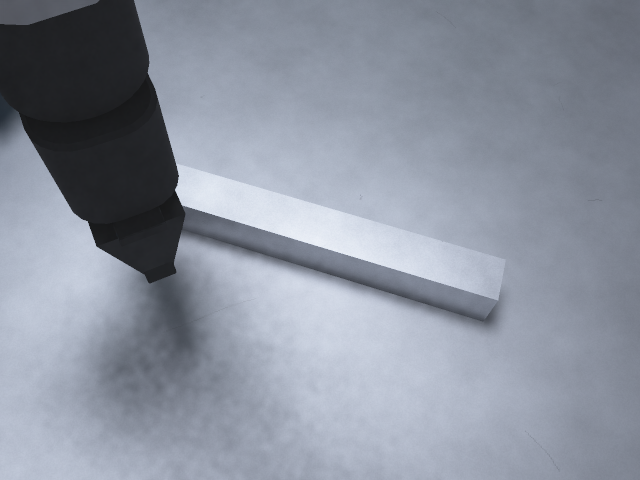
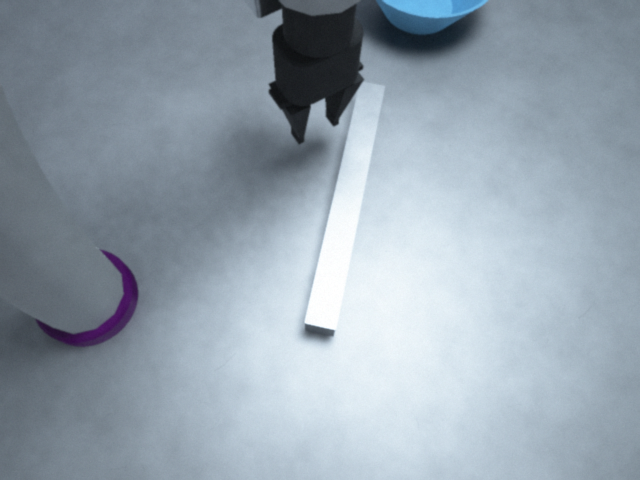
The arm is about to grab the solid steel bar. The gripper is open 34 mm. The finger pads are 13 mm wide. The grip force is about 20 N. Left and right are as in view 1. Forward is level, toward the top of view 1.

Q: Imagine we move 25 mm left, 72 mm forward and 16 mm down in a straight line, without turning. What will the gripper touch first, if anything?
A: The solid steel bar
